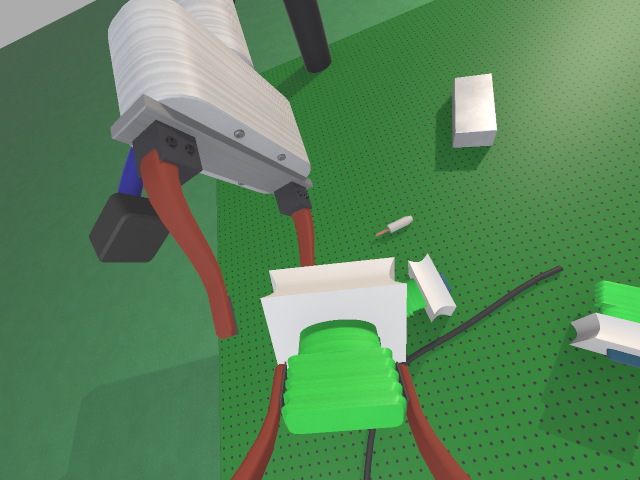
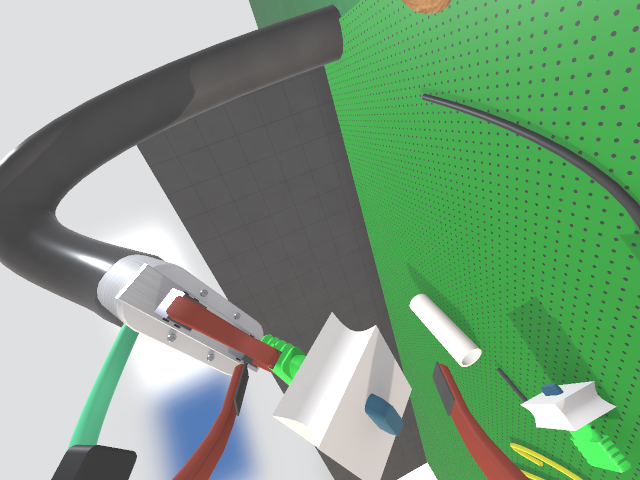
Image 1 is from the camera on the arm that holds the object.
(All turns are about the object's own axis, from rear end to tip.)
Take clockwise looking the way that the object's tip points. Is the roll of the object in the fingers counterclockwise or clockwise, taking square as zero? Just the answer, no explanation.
Counterclockwise

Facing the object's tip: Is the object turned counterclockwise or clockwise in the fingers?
Clockwise

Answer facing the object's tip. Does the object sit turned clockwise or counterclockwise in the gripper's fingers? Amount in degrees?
Clockwise, 7°

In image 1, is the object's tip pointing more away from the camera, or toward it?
Away
